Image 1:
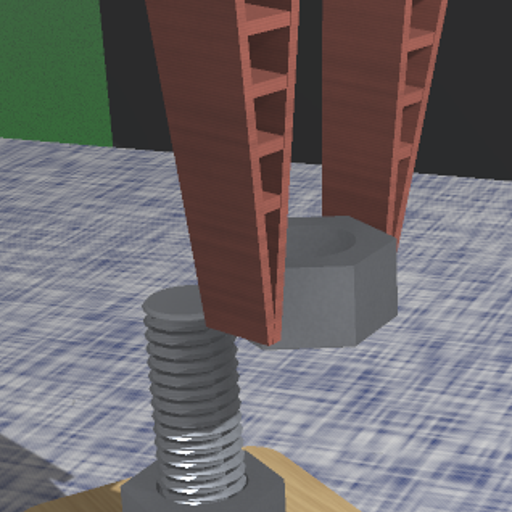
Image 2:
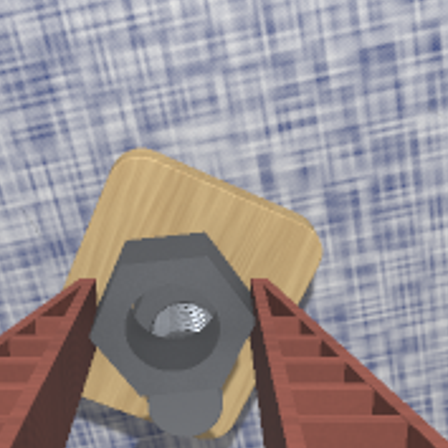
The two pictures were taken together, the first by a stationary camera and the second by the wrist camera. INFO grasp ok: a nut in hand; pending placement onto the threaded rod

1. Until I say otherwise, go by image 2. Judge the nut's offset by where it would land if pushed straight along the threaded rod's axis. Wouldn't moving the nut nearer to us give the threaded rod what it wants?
No
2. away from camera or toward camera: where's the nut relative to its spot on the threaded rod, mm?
toward camera, 30 mm
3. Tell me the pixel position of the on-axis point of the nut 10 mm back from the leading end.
(173, 316)
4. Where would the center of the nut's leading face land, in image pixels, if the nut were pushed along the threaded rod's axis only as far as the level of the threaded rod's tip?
(173, 298)
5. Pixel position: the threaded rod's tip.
(185, 406)
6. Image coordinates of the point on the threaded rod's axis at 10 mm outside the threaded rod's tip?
(185, 427)
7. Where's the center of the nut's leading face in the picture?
(173, 299)
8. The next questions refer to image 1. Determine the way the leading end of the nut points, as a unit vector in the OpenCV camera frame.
[0.02, 0.91, 0.41]
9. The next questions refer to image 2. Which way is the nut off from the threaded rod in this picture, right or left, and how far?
Left, 3 mm
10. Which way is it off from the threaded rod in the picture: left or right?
Left
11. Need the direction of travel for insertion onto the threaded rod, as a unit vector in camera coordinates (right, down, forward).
[-0.03, -0.40, 0.92]
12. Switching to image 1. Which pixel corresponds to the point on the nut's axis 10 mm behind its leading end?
(306, 273)
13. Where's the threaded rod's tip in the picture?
(188, 299)
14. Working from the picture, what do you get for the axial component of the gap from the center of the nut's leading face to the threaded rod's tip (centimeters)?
0.0 cm
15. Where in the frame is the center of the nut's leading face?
(308, 319)
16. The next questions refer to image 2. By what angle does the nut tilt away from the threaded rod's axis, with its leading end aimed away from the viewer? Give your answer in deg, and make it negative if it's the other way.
0
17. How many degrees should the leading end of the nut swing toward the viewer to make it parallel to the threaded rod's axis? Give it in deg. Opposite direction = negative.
0
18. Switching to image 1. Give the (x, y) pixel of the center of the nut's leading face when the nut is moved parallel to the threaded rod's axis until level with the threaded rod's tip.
(308, 320)
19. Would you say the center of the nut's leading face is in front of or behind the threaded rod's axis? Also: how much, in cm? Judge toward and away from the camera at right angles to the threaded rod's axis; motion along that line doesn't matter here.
in front, 1.7 cm
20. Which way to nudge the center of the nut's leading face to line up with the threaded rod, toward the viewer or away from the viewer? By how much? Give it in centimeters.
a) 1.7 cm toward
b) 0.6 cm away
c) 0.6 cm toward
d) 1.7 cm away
d
